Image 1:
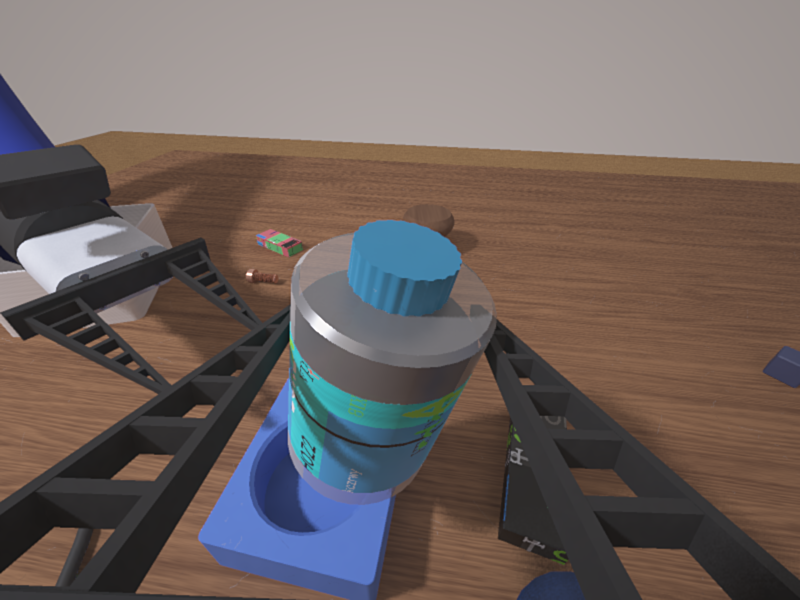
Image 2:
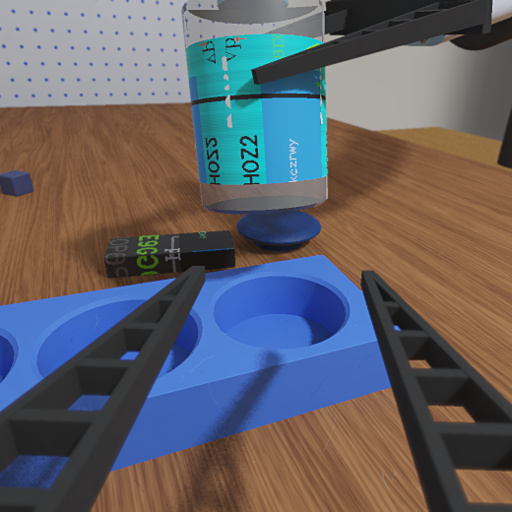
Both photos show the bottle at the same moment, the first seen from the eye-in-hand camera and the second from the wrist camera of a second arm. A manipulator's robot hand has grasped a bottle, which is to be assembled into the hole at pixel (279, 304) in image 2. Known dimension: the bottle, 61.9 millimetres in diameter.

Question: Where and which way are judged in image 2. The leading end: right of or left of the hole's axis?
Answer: left

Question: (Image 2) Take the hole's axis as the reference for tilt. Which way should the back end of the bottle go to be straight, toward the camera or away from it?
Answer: Toward the camera, by 11°.

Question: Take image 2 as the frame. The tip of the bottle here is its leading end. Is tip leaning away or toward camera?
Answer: toward

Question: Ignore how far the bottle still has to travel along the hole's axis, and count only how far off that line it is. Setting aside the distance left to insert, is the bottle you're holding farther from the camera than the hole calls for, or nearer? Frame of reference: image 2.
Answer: Farther

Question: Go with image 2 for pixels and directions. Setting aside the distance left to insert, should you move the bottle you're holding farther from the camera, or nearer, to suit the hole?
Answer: Nearer

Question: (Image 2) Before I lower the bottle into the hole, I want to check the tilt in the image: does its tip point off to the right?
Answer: Yes
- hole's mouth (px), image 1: (315, 463)
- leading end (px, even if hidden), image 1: (359, 431)
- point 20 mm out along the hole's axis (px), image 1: (310, 443)
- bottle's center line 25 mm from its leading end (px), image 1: (367, 400)
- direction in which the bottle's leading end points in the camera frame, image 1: [-0.20, 0.76, 0.62]
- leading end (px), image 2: (265, 203)
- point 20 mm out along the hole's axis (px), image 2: (280, 268)
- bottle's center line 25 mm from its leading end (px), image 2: (262, 151)
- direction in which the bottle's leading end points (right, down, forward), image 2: [0.04, 0.96, 0.29]
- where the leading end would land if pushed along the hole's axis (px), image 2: (265, 278)
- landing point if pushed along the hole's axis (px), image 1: (363, 477)
